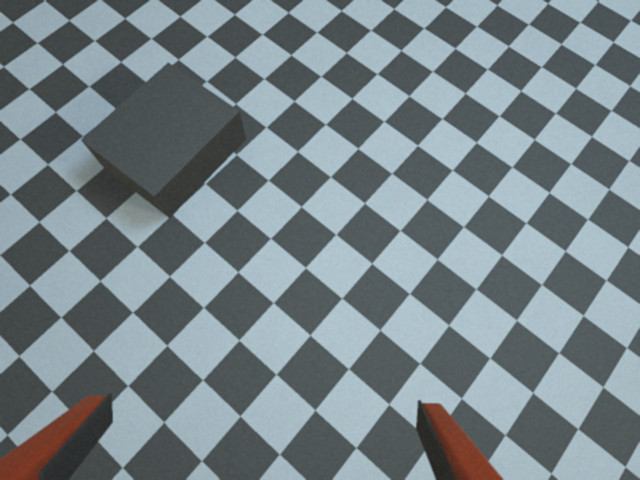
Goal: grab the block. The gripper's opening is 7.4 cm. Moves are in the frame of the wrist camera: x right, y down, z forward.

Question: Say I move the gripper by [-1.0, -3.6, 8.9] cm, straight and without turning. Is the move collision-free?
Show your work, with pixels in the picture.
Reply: Path of the gripper's tip: [265, 410] to [266, 252]
Height above the table: 9.8 cm to 2.7 cm
Nothing is in the way.
Answer: Yes.

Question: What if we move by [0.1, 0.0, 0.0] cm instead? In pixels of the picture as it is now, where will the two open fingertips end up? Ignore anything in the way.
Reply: [115, 407] and [418, 414]
